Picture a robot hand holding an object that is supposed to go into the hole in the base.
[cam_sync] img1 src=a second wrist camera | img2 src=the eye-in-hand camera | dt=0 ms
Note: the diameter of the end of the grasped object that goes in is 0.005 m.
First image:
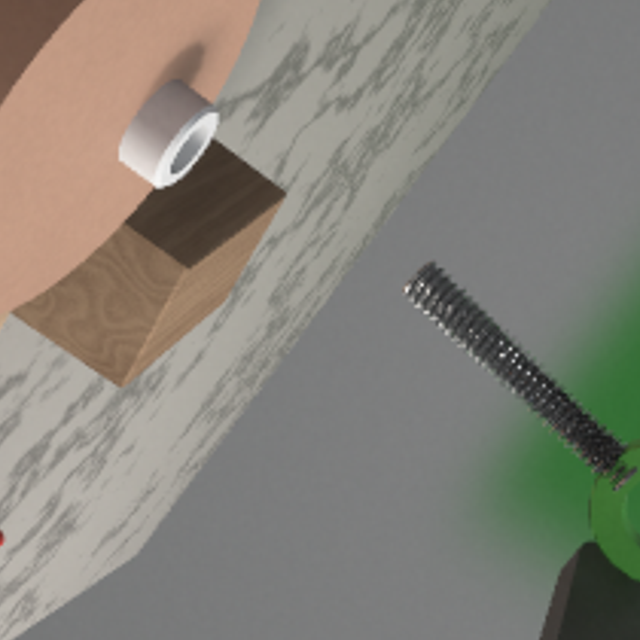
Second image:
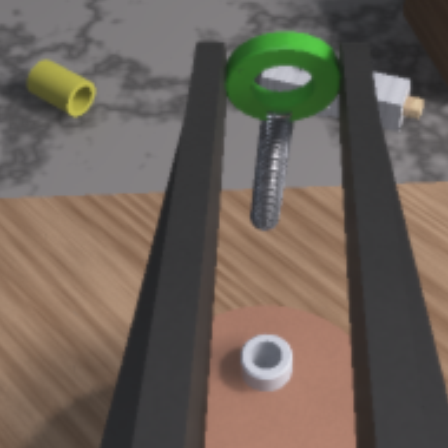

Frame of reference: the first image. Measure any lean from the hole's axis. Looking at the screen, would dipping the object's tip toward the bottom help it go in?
Yes
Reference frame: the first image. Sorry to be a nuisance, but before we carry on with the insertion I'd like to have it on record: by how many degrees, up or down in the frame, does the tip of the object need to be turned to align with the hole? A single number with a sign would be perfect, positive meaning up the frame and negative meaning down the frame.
-6.7°
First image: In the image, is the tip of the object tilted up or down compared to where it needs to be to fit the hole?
up
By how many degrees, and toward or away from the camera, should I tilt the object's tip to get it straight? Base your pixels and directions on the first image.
6.8 degrees, toward the camera.
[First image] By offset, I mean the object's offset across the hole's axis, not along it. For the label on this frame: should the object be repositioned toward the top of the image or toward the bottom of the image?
Bottom
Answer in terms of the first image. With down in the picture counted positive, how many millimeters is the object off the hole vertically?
-3.3 mm
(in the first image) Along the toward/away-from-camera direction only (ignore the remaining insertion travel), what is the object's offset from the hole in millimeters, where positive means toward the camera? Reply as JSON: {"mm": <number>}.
{"mm": -10.7}
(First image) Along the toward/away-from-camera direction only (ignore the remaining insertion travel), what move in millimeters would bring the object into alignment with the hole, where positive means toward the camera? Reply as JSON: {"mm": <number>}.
{"mm": 10.7}
